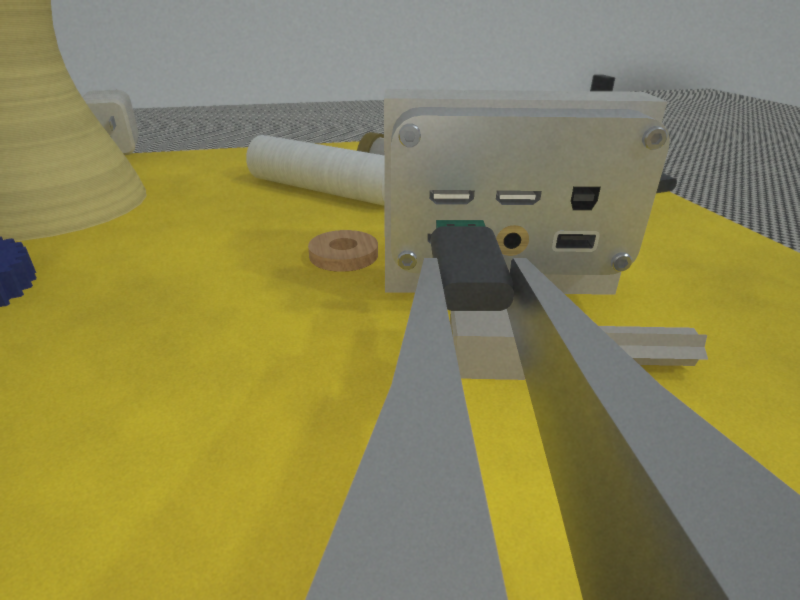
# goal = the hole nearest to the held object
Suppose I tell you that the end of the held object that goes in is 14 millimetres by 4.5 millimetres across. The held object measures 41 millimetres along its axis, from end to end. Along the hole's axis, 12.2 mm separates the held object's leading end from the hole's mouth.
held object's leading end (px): x=459, y=226
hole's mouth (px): x=451, y=197
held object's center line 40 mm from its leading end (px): x=476, y=294
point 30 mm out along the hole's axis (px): x=461, y=236
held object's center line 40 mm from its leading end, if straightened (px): x=476, y=294

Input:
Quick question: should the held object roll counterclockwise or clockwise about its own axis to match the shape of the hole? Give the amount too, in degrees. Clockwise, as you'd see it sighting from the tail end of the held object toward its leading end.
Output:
clockwise, 1°

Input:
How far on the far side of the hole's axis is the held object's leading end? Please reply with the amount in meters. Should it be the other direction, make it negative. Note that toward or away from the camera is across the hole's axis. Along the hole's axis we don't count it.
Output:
+0.0050

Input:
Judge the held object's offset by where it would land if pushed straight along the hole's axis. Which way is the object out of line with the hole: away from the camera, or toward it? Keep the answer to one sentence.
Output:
It is out of line away from the camera.
